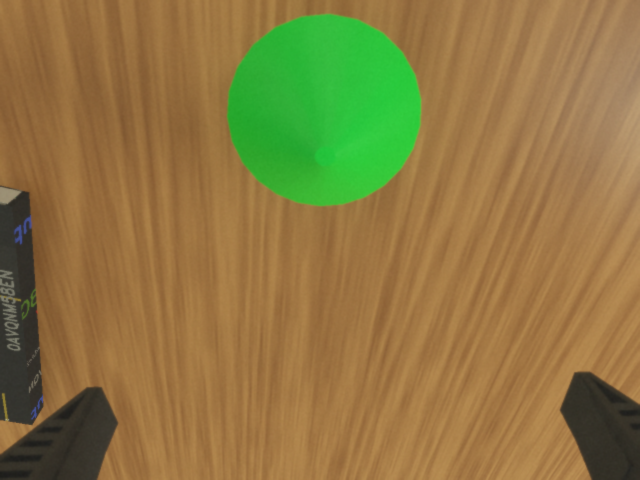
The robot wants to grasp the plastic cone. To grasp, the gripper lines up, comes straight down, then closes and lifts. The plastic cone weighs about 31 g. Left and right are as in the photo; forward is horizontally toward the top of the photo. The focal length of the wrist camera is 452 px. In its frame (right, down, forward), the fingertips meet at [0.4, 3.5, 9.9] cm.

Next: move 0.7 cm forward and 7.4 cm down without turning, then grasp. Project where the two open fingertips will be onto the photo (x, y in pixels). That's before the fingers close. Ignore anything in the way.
[187, 212] and [474, 201]

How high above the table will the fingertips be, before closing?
0.9 cm

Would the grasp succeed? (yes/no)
no
